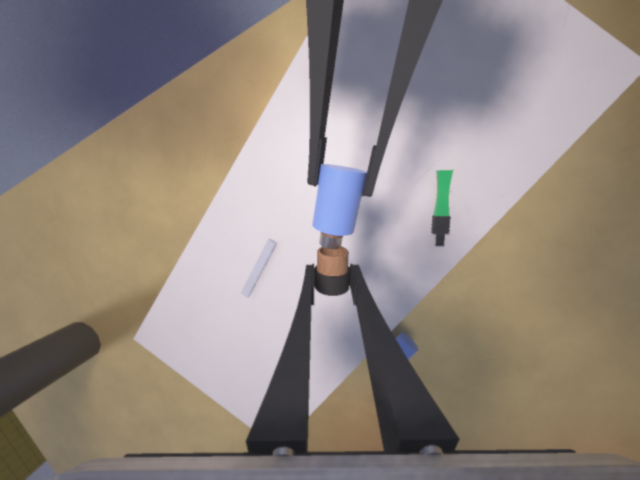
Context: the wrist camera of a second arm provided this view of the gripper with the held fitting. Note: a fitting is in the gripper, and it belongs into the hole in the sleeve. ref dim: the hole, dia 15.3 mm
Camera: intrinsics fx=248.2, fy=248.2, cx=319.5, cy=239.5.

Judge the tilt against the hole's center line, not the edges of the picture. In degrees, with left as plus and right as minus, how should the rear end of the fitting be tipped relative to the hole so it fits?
+9°

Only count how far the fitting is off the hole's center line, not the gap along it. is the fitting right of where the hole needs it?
no

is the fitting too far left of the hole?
yes

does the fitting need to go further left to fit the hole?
no
